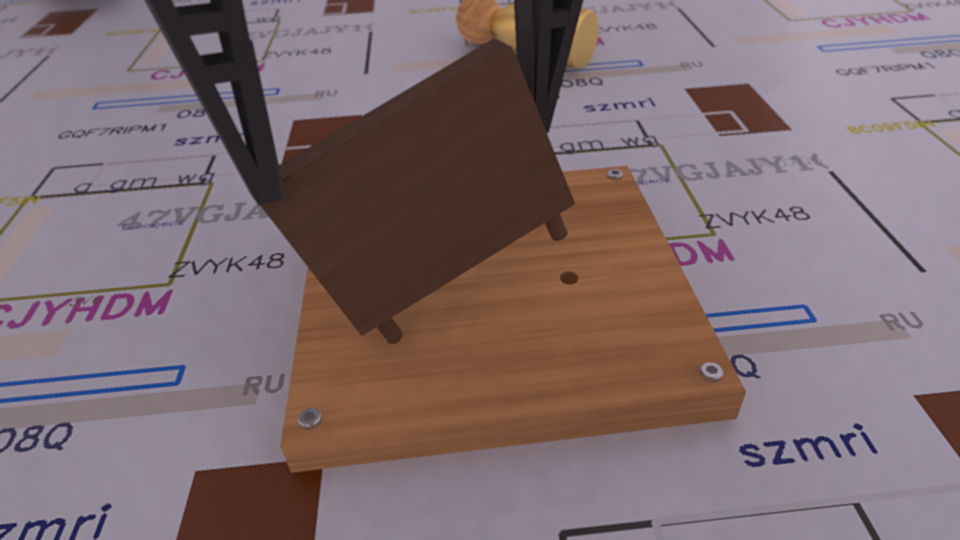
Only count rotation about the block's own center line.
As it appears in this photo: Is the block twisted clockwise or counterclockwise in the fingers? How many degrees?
11° clockwise
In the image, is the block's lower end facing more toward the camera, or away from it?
Away
